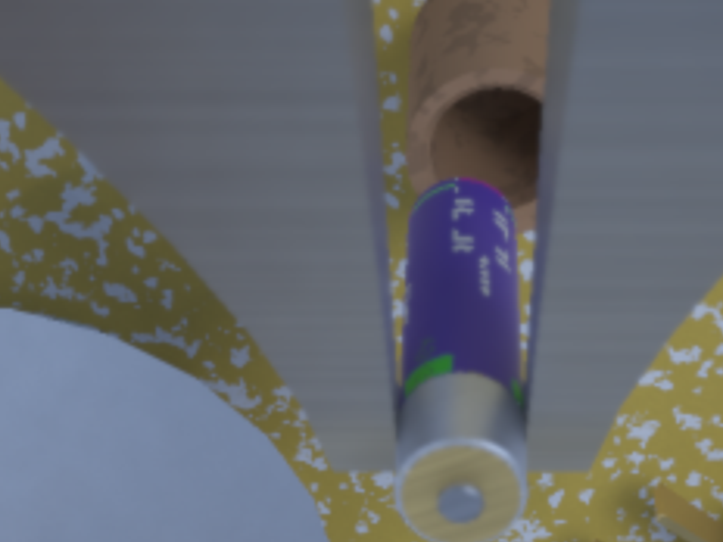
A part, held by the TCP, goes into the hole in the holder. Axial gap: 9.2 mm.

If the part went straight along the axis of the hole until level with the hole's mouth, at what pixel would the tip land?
(461, 176)
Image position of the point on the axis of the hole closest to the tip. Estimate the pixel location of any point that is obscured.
(498, 207)
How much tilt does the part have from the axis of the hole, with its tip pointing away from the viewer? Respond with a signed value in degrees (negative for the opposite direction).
+5
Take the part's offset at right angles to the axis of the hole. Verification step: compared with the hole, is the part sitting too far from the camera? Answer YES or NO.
YES
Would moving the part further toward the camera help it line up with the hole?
Yes
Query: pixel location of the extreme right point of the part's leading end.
(513, 226)
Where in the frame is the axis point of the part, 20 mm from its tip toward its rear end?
(461, 335)
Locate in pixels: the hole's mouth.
(497, 156)
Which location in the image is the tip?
(461, 227)
